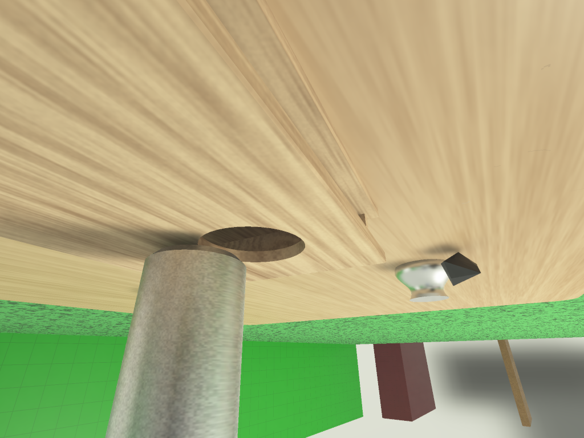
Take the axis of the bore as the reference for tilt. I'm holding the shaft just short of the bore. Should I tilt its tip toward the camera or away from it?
Toward the camera.
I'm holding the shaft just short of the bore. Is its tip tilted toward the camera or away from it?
Away from the camera.
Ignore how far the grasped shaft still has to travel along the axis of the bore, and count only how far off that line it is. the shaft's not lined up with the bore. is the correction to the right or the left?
to the right
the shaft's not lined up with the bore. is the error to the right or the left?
to the left
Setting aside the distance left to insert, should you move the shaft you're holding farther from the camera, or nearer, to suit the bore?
Nearer
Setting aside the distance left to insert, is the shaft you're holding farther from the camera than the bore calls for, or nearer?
Farther
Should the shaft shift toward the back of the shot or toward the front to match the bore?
Toward the front
